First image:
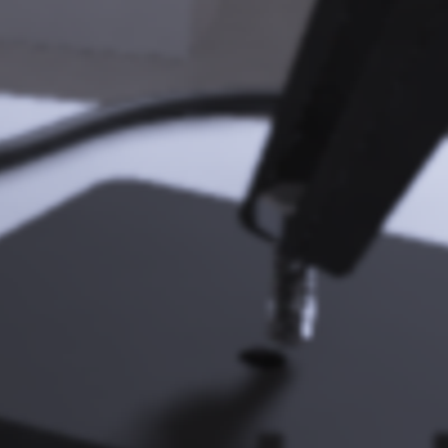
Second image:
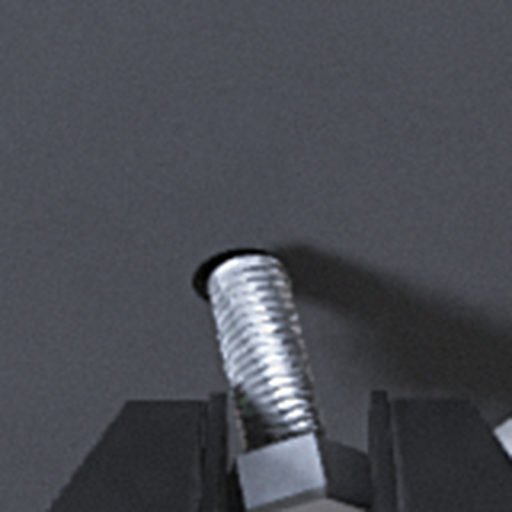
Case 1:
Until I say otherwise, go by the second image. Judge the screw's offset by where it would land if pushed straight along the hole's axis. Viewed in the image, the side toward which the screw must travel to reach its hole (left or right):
Left
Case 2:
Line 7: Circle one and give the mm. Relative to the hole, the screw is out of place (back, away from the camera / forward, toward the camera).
Forward, toward the camera, 3.3 mm
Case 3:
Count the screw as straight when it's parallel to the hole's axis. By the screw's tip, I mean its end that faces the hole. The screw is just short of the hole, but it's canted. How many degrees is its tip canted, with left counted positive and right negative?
+2°
